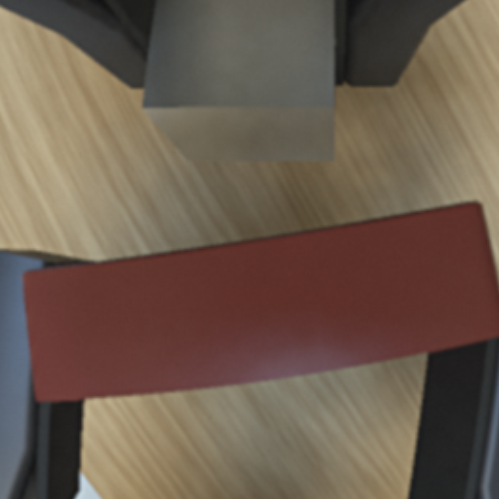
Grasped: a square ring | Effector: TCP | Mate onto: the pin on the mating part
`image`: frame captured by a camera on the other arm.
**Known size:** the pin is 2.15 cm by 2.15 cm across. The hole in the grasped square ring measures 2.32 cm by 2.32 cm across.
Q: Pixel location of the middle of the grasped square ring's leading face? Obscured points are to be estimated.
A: [266, 263]
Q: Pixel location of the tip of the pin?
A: [249, 137]
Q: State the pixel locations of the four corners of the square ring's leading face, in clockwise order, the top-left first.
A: [13, 270], [487, 196], [416, 252], [147, 295]
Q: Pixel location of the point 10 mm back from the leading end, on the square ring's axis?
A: [280, 349]
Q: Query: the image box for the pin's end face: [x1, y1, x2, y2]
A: [141, 106, 335, 161]
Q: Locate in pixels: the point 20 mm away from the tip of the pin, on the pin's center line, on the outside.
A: [243, 298]
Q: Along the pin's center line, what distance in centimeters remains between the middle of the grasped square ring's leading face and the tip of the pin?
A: 1.6 cm
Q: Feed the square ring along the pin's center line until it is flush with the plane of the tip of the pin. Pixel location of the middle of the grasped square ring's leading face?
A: [269, 132]
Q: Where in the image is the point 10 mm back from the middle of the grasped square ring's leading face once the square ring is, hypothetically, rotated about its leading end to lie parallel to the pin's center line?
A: [264, 350]
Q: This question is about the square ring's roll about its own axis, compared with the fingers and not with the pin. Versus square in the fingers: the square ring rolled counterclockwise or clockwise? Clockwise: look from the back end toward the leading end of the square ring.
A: Counterclockwise
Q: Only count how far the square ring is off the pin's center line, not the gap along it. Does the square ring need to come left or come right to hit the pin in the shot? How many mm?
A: Left, 3 mm
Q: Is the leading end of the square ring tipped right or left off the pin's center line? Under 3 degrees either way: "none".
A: Left
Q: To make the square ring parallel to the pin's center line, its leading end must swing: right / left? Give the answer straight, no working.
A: Right
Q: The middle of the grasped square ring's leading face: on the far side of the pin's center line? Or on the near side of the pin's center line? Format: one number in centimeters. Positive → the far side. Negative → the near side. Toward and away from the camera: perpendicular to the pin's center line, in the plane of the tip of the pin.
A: -0.3
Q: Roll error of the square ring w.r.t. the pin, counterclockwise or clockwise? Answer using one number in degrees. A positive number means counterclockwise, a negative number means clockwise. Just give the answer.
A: -1
